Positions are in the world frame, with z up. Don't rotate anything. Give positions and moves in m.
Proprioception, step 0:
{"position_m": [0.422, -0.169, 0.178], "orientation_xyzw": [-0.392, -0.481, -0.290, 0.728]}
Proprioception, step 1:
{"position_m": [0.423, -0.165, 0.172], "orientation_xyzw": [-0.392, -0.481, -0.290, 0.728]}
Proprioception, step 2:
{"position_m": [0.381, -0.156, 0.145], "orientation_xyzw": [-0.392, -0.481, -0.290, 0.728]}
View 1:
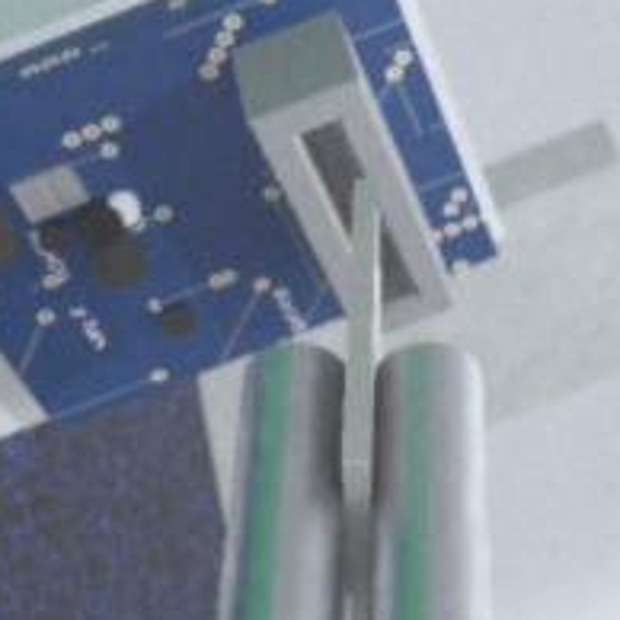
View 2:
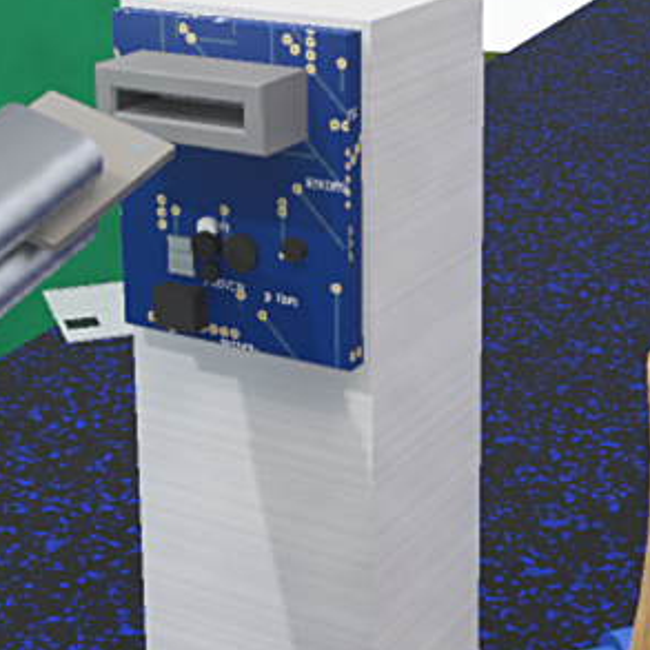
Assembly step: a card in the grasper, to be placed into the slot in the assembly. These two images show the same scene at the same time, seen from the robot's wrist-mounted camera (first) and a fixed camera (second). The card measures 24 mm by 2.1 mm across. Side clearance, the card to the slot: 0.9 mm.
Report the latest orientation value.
[-0.392, -0.481, -0.290, 0.728]
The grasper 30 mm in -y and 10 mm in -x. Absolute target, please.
[0.371, -0.186, 0.145]
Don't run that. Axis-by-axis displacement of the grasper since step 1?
[-0.042, 0.009, -0.027]
